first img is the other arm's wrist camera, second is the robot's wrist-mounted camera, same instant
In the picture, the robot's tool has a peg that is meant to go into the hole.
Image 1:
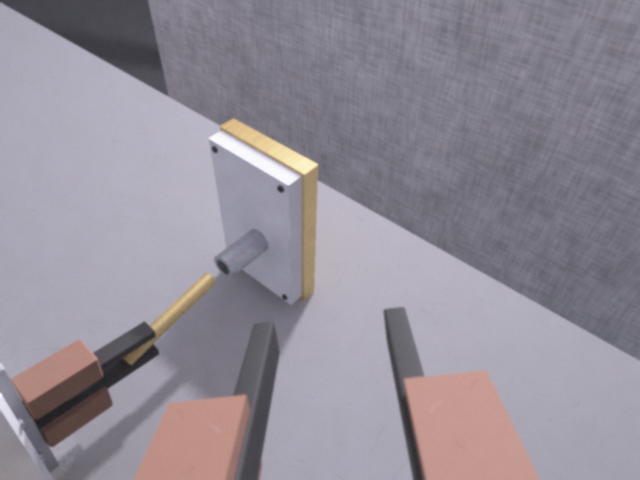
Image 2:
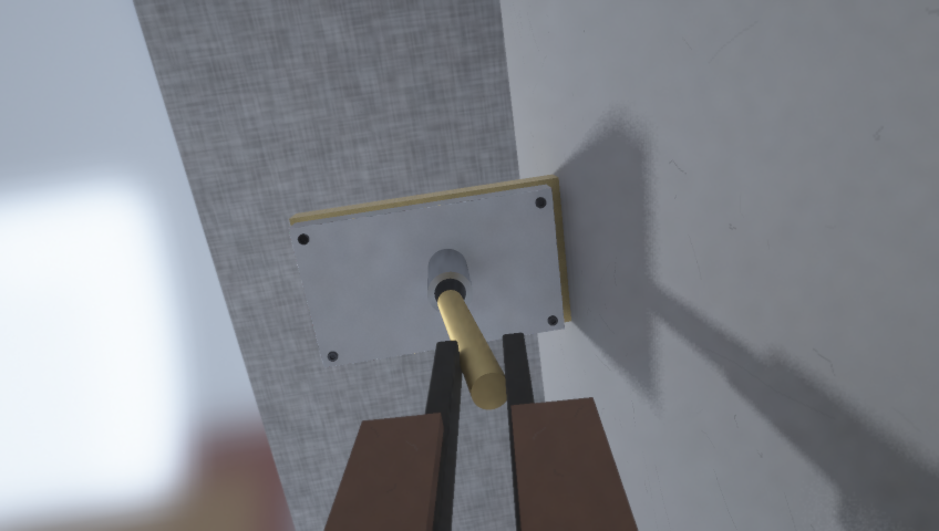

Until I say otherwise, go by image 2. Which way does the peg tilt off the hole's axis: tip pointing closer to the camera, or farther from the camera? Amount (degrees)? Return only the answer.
3.4 degrees farther

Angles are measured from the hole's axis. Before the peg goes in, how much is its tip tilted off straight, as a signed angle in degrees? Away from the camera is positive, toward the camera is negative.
+3.4°

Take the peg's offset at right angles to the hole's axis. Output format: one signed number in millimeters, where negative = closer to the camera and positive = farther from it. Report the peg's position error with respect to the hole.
-0.8

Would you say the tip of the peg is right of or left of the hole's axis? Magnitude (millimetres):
0.3 mm left

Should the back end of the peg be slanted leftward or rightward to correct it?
It should be slanted leftward.

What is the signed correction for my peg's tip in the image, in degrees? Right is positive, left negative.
6.1°

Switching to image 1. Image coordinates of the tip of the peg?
(210, 277)

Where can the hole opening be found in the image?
(223, 267)

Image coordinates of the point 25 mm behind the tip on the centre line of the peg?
(181, 305)

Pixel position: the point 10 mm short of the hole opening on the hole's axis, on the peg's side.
(211, 276)

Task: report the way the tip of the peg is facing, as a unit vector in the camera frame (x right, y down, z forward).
[0.60, -0.64, 0.48]

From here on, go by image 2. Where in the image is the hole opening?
(450, 293)

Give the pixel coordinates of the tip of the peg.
(450, 302)

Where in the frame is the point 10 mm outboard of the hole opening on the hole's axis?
(451, 303)

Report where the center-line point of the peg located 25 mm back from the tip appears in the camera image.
(461, 326)

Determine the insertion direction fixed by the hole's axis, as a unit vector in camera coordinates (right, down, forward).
[-0.07, -0.29, 0.95]

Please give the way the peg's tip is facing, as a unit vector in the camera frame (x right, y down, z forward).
[-0.18, -0.22, 0.96]

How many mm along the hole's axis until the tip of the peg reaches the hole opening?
11.2 mm

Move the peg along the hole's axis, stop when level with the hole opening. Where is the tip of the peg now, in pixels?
(449, 291)

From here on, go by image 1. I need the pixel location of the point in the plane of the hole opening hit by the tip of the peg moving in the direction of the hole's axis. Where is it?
(223, 267)

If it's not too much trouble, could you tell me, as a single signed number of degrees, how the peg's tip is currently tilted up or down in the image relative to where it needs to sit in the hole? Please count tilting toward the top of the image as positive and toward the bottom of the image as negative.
+6.1°

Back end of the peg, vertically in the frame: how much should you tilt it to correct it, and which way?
6.1°, up
